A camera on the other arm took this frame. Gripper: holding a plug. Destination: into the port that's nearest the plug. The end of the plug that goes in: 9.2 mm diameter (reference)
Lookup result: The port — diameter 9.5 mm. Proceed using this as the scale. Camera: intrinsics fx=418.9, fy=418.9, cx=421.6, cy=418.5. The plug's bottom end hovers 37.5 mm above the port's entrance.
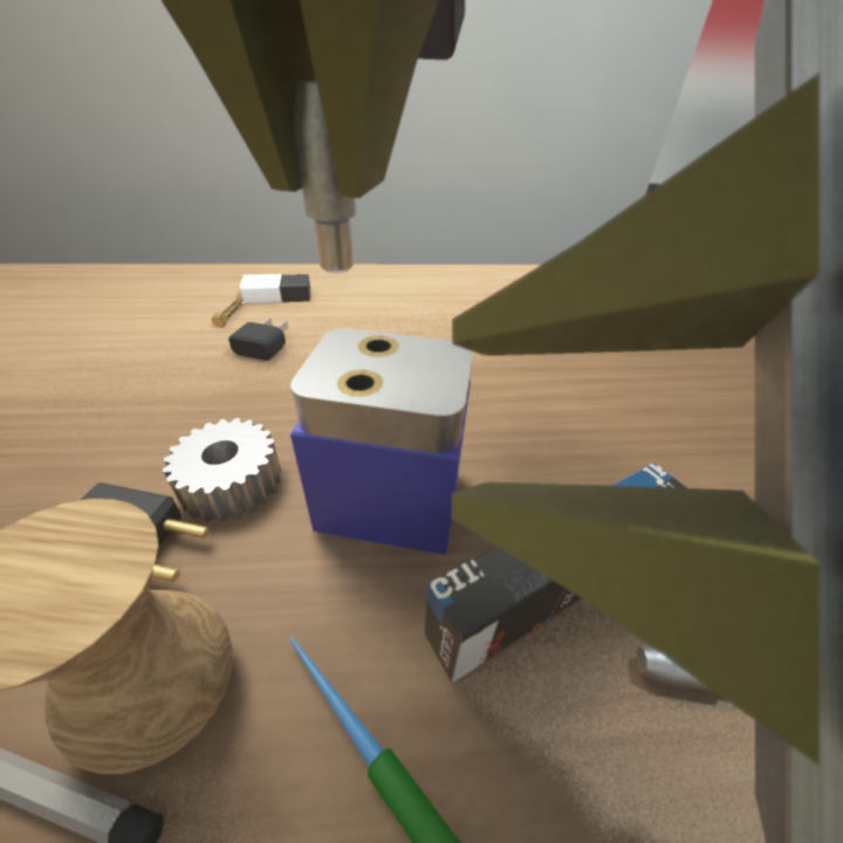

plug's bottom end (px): [337, 269]
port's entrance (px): [360, 382]
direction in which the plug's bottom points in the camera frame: [-0.03, 0.75, 0.66]
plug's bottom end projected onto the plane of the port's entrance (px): [348, 382]
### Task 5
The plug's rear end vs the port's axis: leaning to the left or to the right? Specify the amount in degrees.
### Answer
0°
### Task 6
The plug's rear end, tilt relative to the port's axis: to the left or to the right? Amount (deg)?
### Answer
0°
